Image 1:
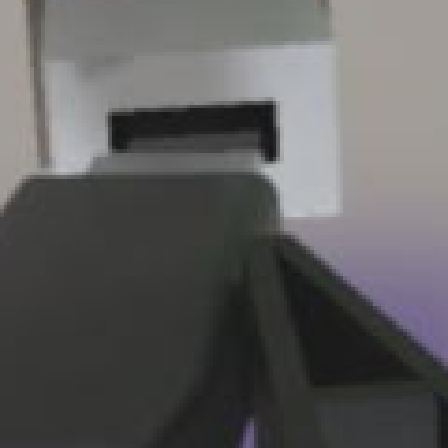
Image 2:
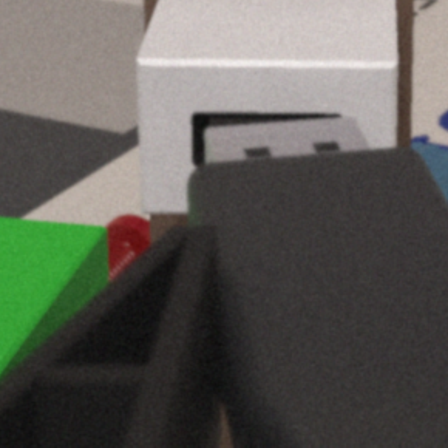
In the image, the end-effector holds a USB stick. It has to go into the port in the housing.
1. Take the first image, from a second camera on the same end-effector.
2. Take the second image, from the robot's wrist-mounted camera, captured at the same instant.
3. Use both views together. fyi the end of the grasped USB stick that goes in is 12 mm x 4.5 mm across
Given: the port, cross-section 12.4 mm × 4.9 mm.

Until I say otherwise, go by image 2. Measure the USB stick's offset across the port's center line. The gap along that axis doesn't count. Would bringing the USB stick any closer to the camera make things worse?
Yes
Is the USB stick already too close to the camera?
Yes
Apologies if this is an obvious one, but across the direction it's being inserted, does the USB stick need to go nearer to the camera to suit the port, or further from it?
further
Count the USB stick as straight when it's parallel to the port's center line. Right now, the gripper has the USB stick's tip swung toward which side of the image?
Left
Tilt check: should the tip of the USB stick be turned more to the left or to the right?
right
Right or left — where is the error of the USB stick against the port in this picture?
Right
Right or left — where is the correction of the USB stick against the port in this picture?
Left
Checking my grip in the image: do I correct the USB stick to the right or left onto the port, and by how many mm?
Left, 1.2 mm
